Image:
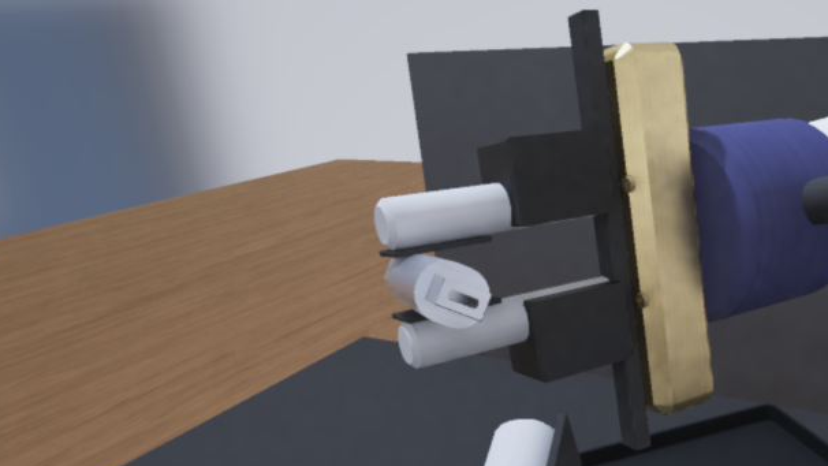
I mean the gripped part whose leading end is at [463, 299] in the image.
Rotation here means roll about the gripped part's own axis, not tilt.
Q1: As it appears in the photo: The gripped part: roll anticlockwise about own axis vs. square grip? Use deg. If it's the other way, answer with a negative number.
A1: -31
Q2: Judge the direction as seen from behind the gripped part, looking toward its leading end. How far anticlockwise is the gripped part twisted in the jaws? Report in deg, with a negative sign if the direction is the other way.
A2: +31
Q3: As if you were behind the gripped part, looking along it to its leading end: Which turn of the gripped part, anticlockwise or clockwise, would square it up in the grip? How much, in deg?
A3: clockwise, 31°
